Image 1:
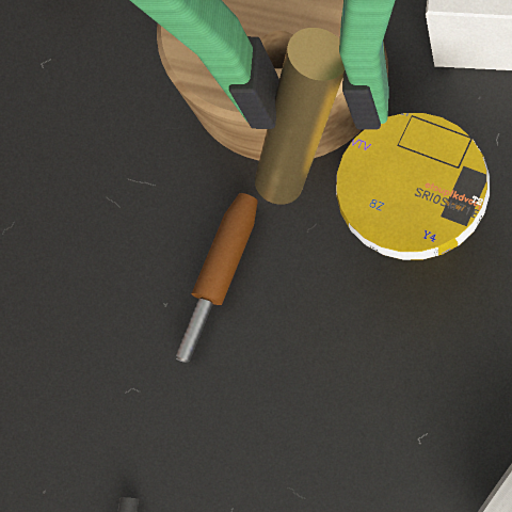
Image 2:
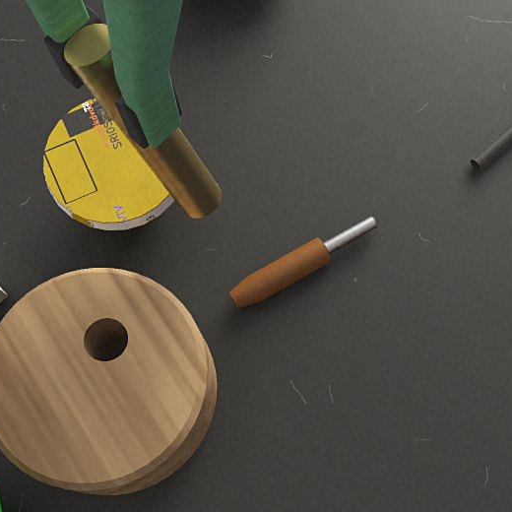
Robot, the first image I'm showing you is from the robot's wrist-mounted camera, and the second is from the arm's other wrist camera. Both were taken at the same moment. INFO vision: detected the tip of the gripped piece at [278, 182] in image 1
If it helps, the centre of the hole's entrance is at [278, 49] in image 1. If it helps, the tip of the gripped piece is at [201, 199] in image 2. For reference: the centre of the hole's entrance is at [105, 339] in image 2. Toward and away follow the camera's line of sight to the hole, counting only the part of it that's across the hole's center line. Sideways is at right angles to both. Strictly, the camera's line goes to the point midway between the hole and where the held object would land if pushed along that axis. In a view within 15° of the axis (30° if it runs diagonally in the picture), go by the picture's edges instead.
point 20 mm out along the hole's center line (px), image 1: [258, 6]
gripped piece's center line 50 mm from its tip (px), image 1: [310, 79]
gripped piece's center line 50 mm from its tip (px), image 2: [111, 75]
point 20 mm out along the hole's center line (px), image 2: [87, 321]
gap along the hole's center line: 10.3 mm
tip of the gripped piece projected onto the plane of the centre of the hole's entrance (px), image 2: [206, 213]
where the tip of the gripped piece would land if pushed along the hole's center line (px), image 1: [288, 198]

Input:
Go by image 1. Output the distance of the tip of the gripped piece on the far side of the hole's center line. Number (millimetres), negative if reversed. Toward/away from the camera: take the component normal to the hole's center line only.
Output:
-40.8

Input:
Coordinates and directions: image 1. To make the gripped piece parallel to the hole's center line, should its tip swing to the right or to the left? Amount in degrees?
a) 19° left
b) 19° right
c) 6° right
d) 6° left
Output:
b
